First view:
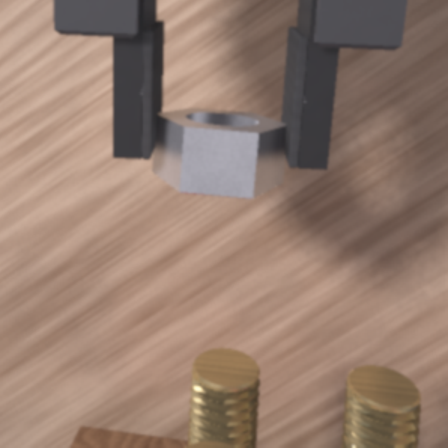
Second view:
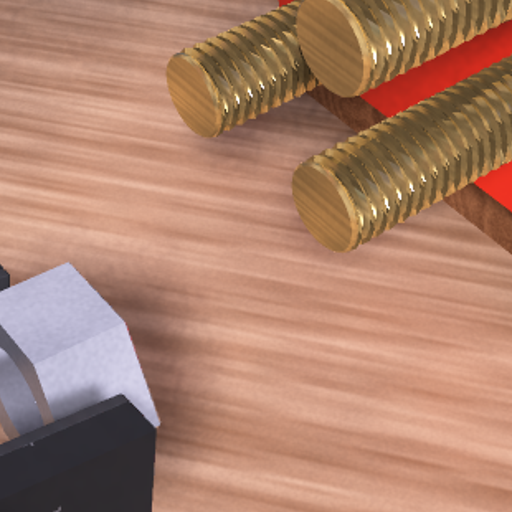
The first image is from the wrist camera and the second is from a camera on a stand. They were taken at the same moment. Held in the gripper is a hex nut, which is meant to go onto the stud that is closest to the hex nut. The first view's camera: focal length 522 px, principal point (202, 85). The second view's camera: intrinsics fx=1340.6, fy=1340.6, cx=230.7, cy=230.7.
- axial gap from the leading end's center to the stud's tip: 42 mm
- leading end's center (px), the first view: (217, 178)

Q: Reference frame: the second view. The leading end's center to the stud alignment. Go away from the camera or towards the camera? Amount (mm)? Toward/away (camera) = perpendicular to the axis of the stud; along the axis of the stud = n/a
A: away, 2 mm
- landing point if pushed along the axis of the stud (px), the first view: (207, 360)
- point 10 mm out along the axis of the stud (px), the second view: (269, 236)
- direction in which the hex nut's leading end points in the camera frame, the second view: [0.82, -0.37, 0.43]
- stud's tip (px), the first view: (226, 366)

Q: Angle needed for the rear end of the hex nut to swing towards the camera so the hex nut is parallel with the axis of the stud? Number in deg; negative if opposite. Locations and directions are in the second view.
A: -1
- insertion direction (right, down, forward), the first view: [-0.05, 1.00, 0.06]
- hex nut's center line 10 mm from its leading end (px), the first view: (220, 134)
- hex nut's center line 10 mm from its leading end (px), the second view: (41, 389)
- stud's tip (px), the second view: (321, 209)
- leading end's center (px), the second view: (105, 359)
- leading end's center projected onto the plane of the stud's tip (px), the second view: (339, 230)
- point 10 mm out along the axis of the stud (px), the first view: (228, 323)

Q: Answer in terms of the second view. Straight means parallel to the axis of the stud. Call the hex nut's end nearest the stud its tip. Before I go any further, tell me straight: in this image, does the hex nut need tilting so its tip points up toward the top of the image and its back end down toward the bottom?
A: Yes

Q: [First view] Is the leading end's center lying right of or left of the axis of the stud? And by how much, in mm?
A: left, 4 mm

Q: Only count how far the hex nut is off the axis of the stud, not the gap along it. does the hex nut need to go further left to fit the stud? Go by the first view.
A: no

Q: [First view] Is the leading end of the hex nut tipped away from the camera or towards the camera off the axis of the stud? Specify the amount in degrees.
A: away, 3 degrees
